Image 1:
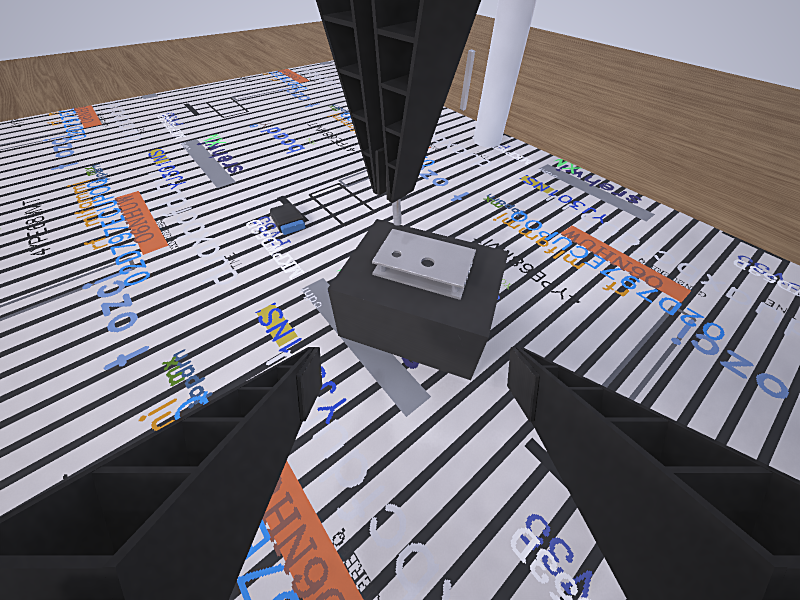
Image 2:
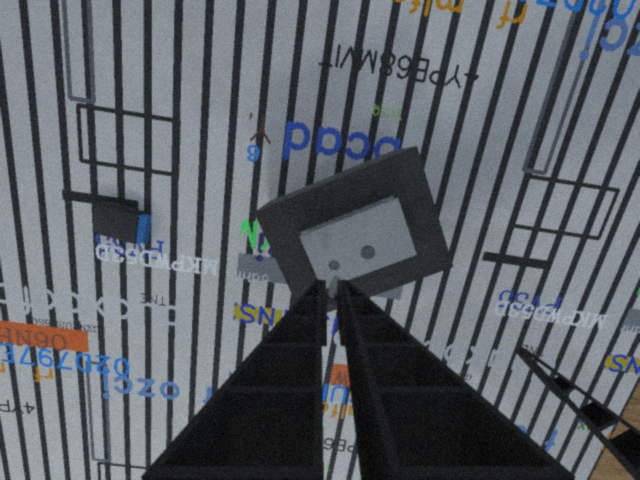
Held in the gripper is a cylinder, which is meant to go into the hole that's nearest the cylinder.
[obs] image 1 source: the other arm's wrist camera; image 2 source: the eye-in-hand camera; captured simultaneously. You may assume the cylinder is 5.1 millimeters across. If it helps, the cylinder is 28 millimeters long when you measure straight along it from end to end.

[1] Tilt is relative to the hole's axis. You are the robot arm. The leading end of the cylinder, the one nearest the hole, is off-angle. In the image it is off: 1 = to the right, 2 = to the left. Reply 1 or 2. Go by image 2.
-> 1
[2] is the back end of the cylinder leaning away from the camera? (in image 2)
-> no
